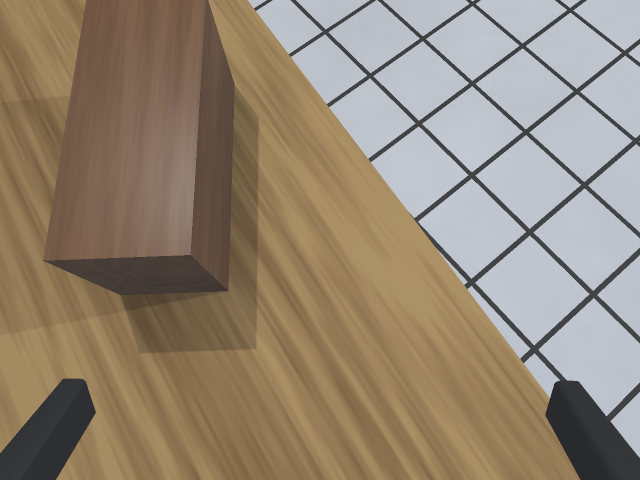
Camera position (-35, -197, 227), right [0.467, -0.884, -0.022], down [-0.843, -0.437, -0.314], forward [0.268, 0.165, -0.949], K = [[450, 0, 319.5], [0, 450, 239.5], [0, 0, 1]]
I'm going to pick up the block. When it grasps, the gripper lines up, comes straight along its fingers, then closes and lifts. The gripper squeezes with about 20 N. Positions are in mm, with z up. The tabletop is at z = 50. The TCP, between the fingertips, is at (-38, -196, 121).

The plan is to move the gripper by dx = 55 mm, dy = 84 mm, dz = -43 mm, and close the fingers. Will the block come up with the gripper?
Yes.

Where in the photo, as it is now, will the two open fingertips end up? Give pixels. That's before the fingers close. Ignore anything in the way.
(58, 148) and (327, 146)

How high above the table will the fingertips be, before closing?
28 mm
